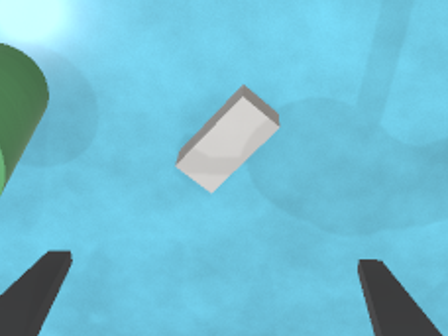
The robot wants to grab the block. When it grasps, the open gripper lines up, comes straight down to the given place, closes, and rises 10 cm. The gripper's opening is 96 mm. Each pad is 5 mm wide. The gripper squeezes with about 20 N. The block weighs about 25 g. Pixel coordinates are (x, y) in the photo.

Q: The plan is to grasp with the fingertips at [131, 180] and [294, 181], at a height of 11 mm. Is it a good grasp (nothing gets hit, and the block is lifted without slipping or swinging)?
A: No.
